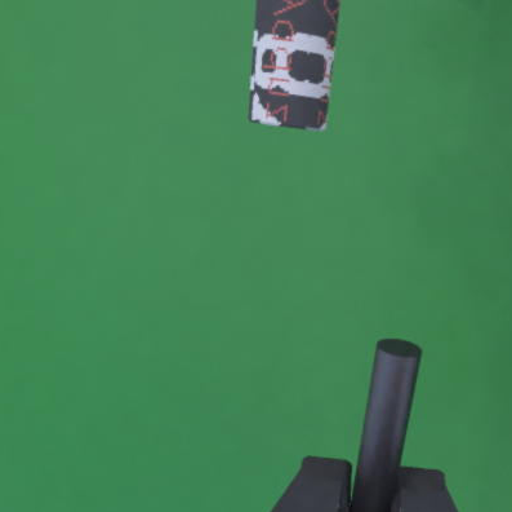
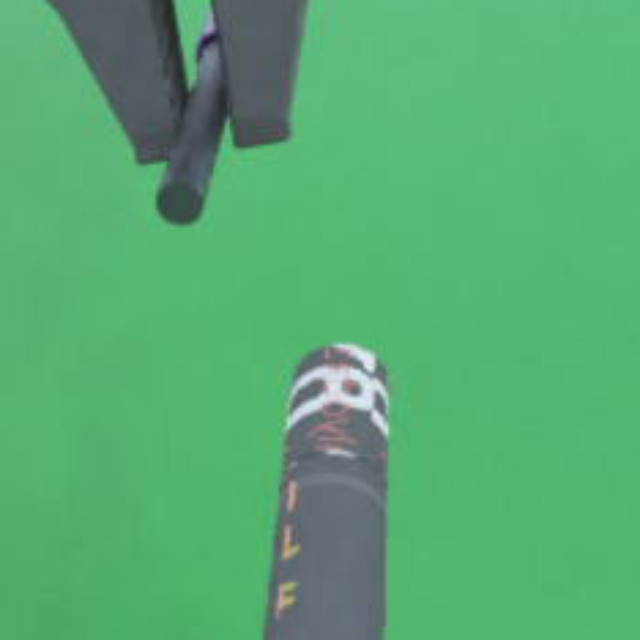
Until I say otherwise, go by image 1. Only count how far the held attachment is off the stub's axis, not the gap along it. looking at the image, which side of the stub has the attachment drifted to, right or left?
left

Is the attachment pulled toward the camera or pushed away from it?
pushed

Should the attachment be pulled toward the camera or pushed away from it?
pulled
